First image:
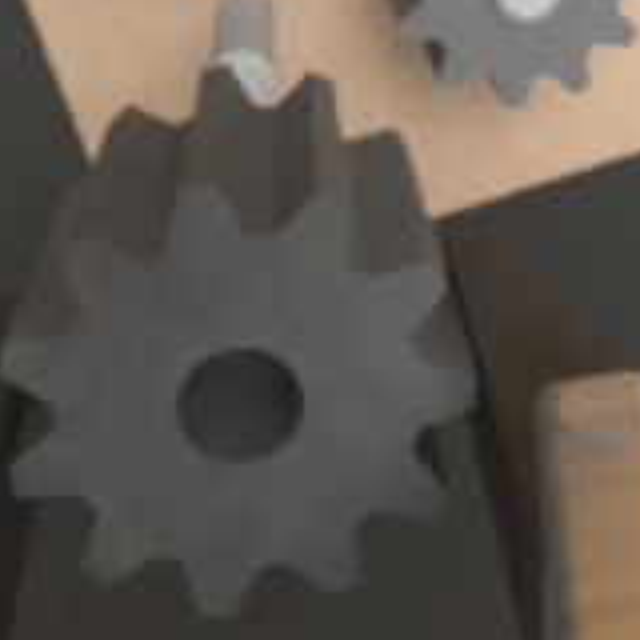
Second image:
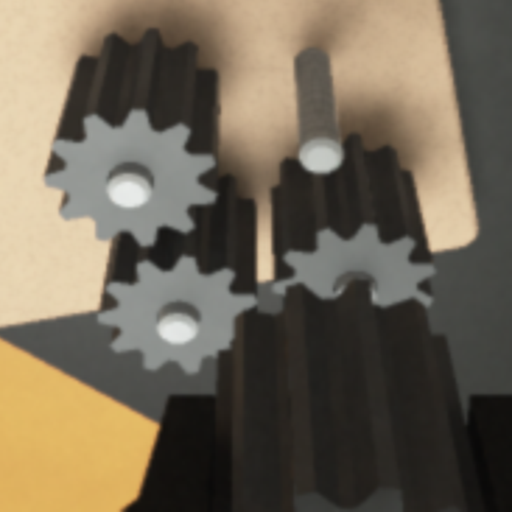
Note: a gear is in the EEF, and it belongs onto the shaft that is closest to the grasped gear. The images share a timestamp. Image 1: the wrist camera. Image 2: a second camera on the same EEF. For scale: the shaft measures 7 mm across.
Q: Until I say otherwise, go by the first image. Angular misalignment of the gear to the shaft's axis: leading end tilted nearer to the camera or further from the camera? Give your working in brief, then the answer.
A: If it were straight, the gear would be seen about 28° from end-on
It's seen about 25° from end-on
Its tail end leans 28 - 25 = 3° nearer to the camera, so its leading end points further from the camera
Answer: further

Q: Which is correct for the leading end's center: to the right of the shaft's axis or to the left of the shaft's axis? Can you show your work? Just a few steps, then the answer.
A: Leading end at (249, 238), shaft at (241, 84)
Gap along the axis ≈ 34.8 mm
Pushed straight on, it lands at (252, 79)
Its miss has a component of 10.6 px to the right
Scale that way ≈ 9.57 px/mm
Offset = 10.6 / 9.57 = 1.1 mm
Answer: right

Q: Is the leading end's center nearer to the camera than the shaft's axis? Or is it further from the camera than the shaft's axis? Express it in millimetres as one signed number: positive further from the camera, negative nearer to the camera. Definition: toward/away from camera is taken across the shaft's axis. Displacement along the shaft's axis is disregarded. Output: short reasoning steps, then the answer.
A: The first image: leading end at (249, 238), shaft at (241, 84)
The second image: leading end at (332, 359), shaft at (321, 159)
Let g be the gap along the axis, d the offset away from the first image's camera, and s the offset to the right in the first image
s ≈ 1.1 mm
In the first image it looks 11.9 mm out along the axis: 0.36 g + 0.93 d - 0.01 s = 11.9
In the second image it looks 23.4 mm out along the axis: 0.67 g - 0.72 d - 0.18 s = 23.4
Solving: g = 34.6 mm, d = -0.6 mm
Answer: -0.6
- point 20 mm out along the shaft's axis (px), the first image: (238, 165)
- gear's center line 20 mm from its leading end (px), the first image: (242, 378)
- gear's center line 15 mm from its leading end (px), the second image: (344, 487)
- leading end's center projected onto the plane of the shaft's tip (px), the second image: (314, 161)
